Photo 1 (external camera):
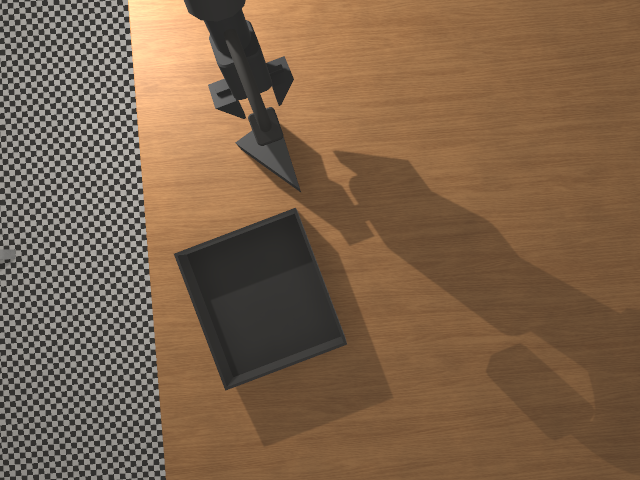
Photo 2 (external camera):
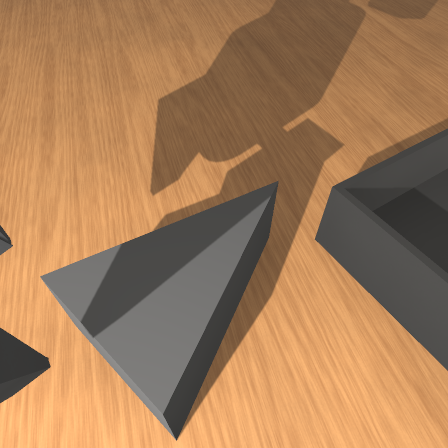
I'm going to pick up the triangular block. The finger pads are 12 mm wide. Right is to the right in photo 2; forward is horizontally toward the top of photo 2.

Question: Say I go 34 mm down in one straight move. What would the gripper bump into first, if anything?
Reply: Nothing
